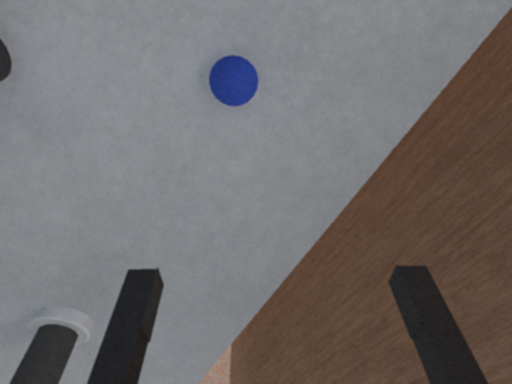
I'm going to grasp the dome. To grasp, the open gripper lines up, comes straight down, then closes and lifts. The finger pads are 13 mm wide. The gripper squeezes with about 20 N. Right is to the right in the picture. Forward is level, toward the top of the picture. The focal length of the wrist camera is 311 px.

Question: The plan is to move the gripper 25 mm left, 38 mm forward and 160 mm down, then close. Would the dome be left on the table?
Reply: Yes

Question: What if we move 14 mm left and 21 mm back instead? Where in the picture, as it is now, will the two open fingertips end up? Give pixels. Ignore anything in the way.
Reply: [139, 302] and [349, 300]
